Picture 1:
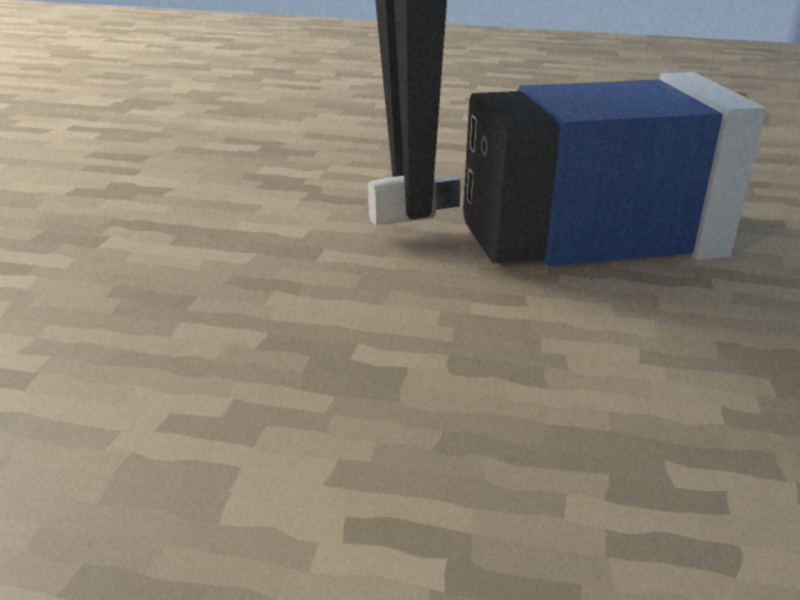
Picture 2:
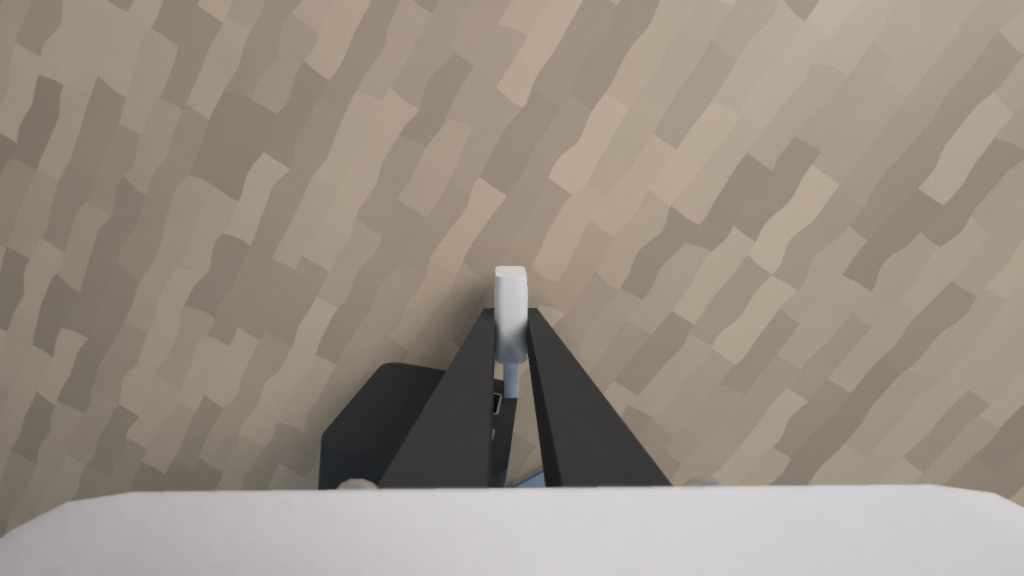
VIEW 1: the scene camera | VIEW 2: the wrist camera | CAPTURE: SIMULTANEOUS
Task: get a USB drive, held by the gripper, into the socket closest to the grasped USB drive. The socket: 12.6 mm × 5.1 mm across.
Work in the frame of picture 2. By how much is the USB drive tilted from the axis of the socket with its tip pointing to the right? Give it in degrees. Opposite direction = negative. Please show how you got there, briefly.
Tip at [510, 390]
30 mm back along its center line: [510, 296]
If it were straight, that would be at [525, 298]
The difference has a component of 14.8 px to the left
At about 3.35 px/mm, that's 14.8 / 3.35 = 4.4 mm
Its tail end leans asin(4.4 / 30) = 8° that way, so its tip points to the right
Answer: 8
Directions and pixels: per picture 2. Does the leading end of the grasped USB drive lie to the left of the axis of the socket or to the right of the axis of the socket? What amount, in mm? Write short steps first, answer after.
Tip at [510, 390], socket at [490, 402]
Gap along the axis ≈ 3.2 mm
Pushed straight in, it lands at [509, 399]
Its miss has a component of 18.4 px to the right
Scale that way ≈ 3.23 px/mm
Offset = 18.4 / 3.23 = 5.7 mm
Answer: Right, 5.7 mm
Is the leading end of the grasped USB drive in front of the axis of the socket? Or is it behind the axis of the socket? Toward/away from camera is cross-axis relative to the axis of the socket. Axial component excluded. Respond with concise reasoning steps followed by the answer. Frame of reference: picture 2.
Picture 2: tip at [510, 390], socket at [490, 402]
Picture 1: tip at [458, 191], socket at [470, 186]
Let g be the gap along the axis, d the offset away from picture 2's camera, and s the offset to the right in picture 2
s ≈ 5.7 mm
In picture 2 it looks 4.7 mm out along the axis: 0.9 g + 0.45 d - 0.01 s = 4.7
In picture 1 it looks 1.7 mm across the axis (down is positive): 0.93 d - 0.36 s = 1.7
Solving: g = 3.3 mm, d = 4.0 mm
Answer: Behind
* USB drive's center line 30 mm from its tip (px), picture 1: [390, 200]
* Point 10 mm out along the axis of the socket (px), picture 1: [446, 188]
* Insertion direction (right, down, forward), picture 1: [0.98, -0.09, 0.18]
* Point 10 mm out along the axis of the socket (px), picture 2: [494, 372]
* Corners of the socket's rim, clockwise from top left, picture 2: [484, 392], [500, 395], [496, 413], [479, 410]
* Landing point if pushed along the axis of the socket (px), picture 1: [465, 191]
